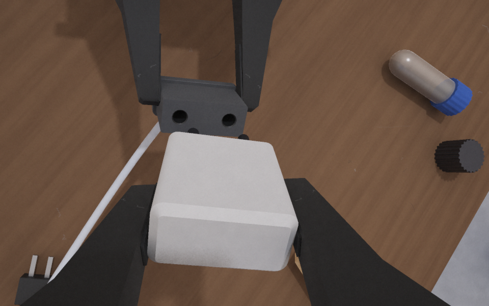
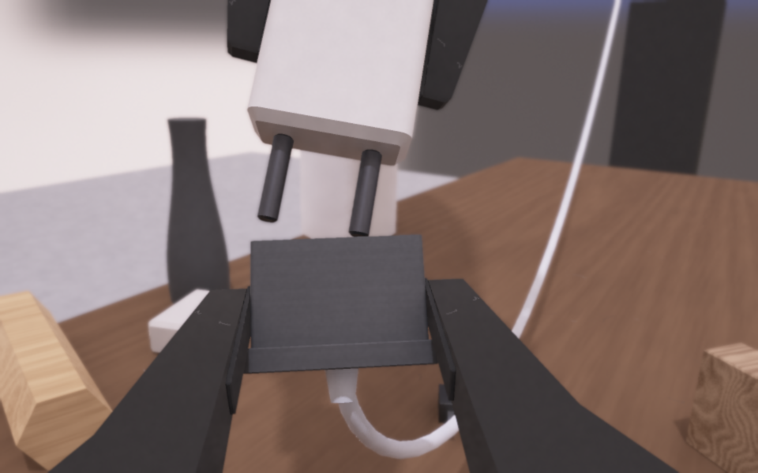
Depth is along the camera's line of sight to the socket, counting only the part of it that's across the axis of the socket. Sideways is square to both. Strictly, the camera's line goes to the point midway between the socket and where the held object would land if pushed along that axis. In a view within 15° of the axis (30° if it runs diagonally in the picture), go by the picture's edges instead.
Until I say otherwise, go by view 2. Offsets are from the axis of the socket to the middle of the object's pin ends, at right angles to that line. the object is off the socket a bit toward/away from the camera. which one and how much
away, 5 mm
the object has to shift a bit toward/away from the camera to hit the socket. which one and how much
toward, 5 mm
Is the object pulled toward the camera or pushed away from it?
pushed
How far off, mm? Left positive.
5 mm
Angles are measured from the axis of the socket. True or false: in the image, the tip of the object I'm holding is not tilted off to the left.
False
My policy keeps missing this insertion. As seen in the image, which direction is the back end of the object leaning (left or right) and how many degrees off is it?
Right, 12 degrees
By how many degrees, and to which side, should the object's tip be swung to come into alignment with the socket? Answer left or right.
12 degrees, right
